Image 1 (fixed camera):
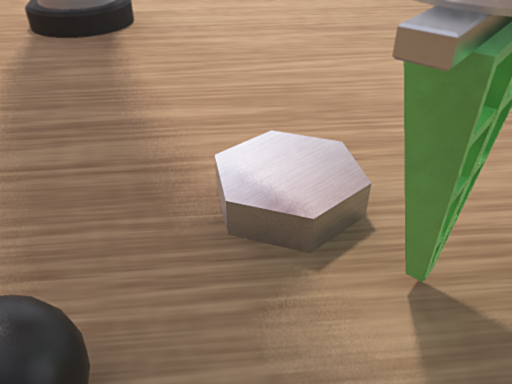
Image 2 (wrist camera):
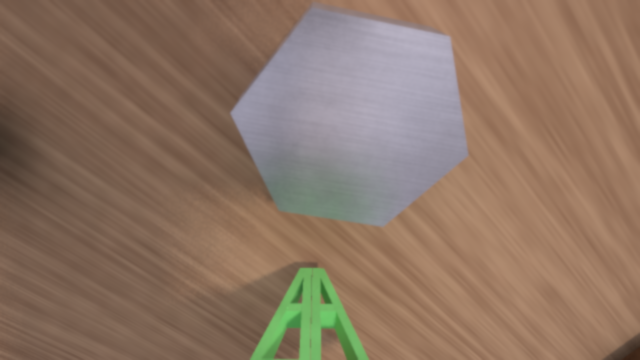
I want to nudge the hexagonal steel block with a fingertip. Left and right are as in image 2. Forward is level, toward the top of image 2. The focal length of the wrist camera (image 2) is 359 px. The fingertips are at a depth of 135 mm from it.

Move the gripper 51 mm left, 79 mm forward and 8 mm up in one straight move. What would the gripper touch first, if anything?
Nothing

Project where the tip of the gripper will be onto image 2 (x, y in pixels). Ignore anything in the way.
(101, 63)

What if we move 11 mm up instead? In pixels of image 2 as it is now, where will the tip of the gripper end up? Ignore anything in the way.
(311, 298)
